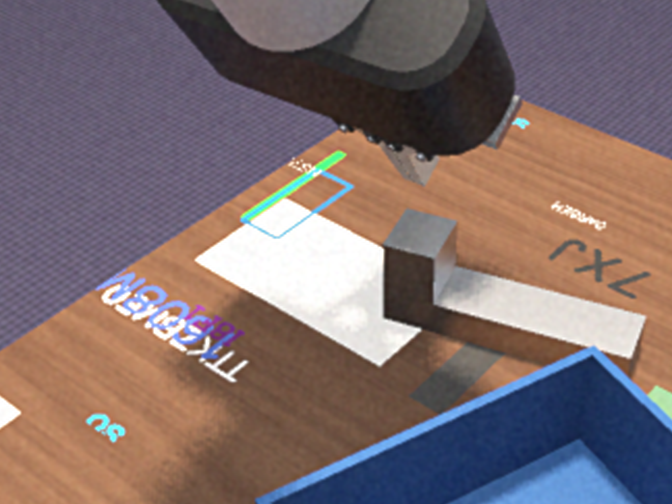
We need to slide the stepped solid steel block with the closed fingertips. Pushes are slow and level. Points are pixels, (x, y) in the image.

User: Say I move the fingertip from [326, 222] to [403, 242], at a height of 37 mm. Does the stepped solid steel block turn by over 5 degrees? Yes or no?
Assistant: No
